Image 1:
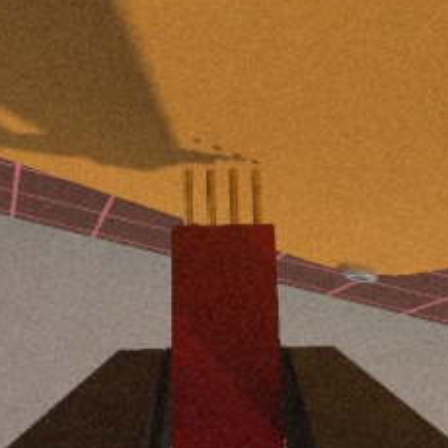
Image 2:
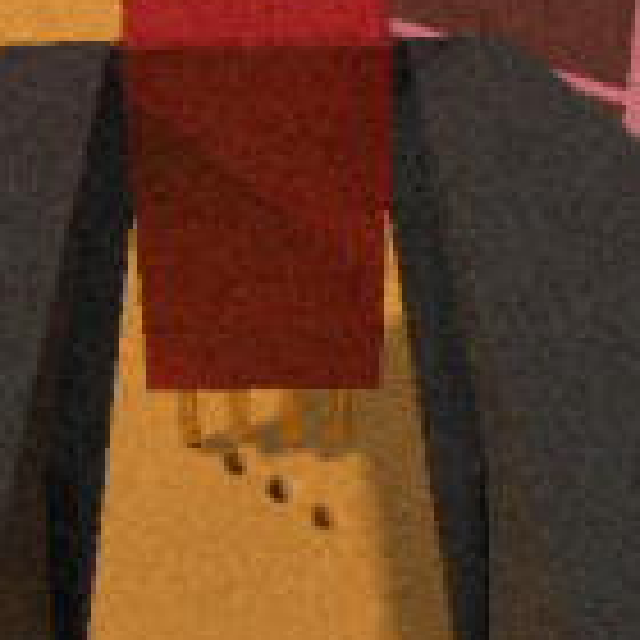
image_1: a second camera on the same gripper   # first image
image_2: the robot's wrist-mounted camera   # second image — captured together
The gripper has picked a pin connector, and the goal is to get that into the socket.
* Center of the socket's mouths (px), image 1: (224, 151)
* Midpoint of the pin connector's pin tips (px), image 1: (221, 170)
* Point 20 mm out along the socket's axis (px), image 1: (188, 326)
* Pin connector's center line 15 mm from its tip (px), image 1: (224, 300)
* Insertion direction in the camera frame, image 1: [0.20, -0.91, 0.35]
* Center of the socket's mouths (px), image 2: (259, 474)
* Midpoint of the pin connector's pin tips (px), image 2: (265, 436)
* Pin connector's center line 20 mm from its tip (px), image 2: (259, 198)
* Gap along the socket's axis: 2 mm
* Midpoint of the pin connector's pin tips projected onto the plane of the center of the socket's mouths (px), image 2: (257, 459)
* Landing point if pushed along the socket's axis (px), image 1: (225, 154)

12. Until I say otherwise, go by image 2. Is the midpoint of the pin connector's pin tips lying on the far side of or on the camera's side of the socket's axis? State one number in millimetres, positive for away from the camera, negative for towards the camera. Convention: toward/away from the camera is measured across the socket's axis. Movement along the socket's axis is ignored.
1

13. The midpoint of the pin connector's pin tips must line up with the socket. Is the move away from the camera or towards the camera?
Towards

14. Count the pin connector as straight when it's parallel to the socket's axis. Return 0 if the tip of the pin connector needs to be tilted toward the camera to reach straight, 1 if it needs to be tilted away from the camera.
0

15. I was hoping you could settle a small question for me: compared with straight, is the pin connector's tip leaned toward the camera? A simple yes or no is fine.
No

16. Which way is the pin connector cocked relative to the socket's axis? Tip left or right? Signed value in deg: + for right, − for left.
10

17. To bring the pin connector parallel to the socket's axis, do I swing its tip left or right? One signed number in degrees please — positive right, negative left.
-10

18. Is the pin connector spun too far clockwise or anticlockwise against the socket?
anticlockwise

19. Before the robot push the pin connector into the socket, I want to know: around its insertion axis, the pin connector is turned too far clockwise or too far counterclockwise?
Too far counterclockwise

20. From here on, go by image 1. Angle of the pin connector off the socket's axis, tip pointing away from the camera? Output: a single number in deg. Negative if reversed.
5
